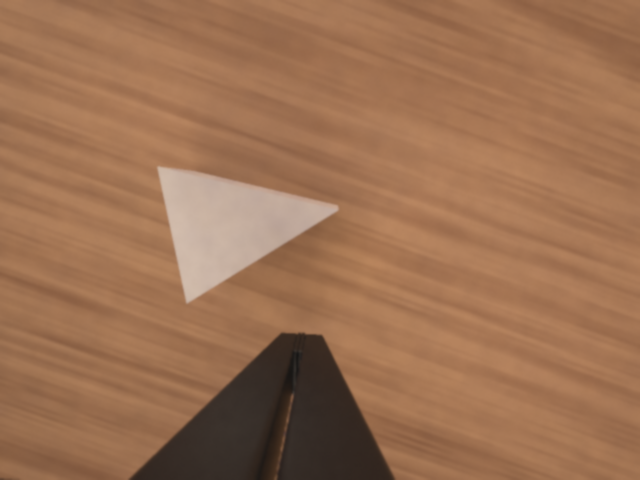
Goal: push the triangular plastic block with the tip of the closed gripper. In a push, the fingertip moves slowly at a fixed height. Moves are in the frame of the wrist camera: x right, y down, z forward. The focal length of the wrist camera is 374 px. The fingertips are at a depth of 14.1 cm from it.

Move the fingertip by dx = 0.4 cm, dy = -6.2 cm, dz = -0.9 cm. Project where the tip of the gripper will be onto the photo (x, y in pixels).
(310, 183)

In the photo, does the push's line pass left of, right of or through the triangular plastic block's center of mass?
Right of it

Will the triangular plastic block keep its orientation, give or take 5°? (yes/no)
no

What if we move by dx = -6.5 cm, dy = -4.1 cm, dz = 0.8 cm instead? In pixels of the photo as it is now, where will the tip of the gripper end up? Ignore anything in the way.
(138, 243)

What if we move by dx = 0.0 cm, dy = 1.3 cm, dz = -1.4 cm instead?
(299, 404)

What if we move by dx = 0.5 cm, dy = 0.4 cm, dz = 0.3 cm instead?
(314, 361)
